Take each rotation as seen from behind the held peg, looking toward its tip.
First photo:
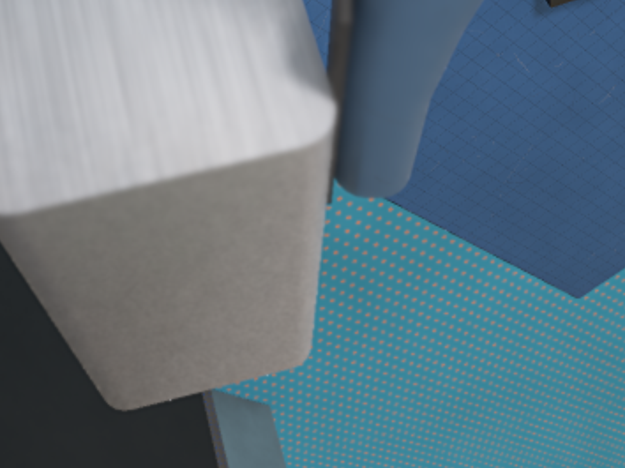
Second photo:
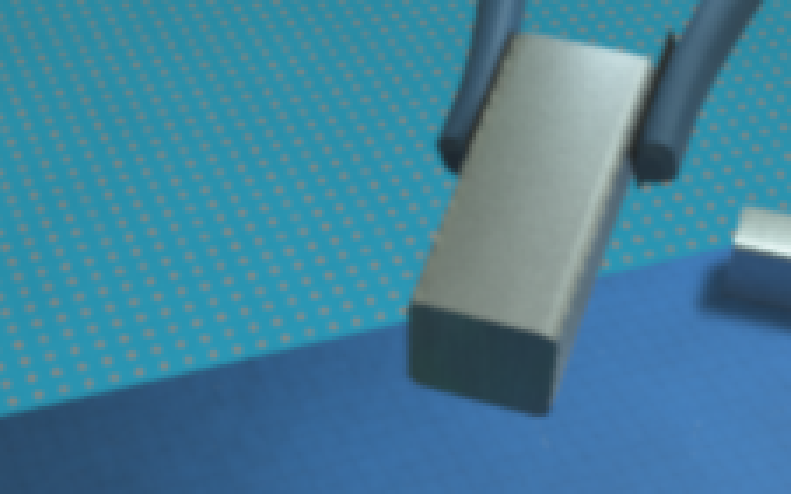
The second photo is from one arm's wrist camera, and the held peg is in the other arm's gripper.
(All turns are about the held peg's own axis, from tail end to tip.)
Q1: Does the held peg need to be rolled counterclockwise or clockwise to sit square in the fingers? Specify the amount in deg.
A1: 17 deg clockwise
